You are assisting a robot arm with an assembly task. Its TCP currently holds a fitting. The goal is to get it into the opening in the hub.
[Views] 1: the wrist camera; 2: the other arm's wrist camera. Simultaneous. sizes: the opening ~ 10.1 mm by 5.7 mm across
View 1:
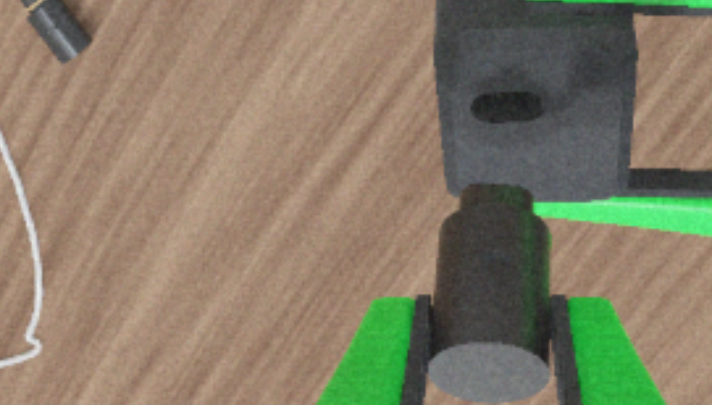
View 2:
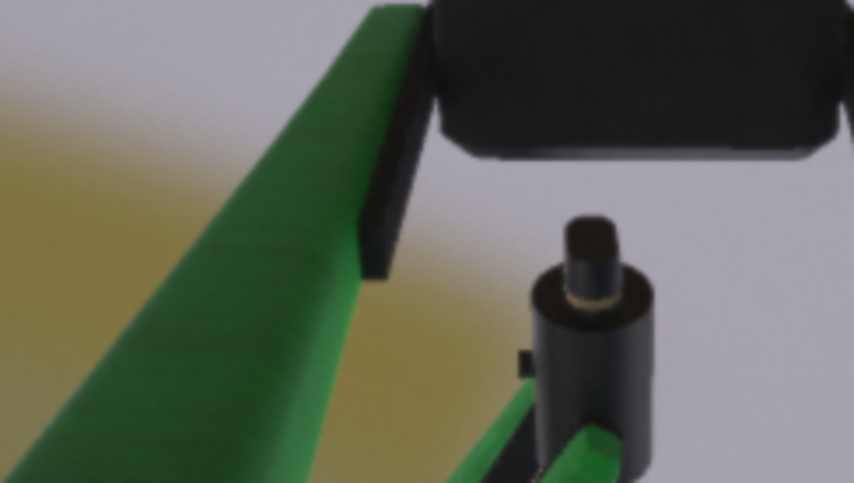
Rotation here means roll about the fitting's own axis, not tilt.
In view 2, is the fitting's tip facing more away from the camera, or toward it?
toward
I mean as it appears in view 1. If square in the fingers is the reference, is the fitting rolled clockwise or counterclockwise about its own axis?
clockwise
